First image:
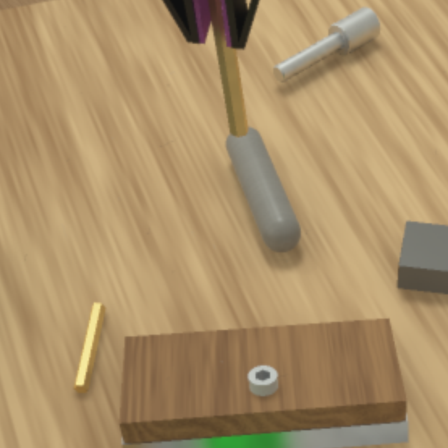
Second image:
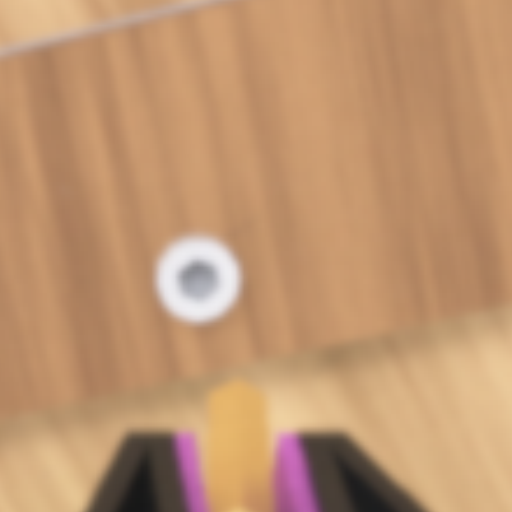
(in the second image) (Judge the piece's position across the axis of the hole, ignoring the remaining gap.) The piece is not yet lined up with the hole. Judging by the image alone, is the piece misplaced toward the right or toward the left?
Toward the left
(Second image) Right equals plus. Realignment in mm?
1.2 mm
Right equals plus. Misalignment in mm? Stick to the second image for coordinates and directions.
-1.2 mm
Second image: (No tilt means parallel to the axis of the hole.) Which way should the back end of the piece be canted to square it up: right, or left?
It should be canted right.
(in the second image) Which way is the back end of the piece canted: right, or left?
It's canted left.
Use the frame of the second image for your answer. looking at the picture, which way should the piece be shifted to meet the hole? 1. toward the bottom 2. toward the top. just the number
1
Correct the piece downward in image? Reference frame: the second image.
Yes
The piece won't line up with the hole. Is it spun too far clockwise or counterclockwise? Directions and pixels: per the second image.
It's spun 14° too far clockwise.
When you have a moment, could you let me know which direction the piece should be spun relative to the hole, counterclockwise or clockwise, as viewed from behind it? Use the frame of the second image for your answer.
Counterclockwise
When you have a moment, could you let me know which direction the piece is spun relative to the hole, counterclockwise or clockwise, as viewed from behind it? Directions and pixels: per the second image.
Clockwise
